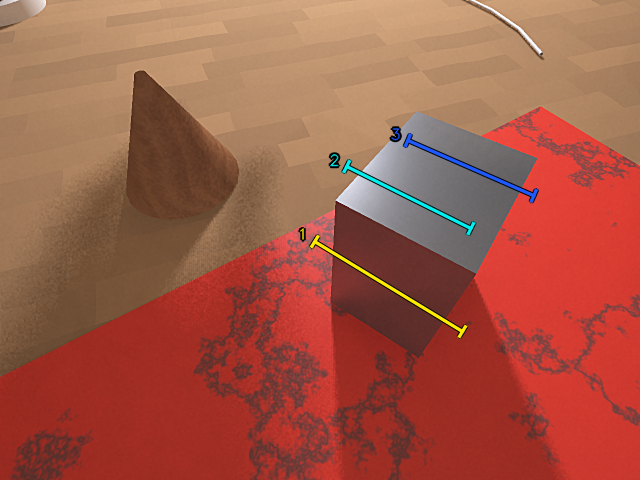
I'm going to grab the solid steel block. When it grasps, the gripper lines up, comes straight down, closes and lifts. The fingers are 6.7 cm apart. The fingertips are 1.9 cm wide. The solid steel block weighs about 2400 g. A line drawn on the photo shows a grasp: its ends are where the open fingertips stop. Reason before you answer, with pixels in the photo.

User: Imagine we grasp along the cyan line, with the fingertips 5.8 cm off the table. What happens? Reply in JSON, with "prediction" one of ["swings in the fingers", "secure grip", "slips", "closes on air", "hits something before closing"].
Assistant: Open fingertips: (346, 166) and (470, 228)
Way in: a finger hits the solid steel block at (513, 178).
Answer: {"prediction": "hits something before closing"}
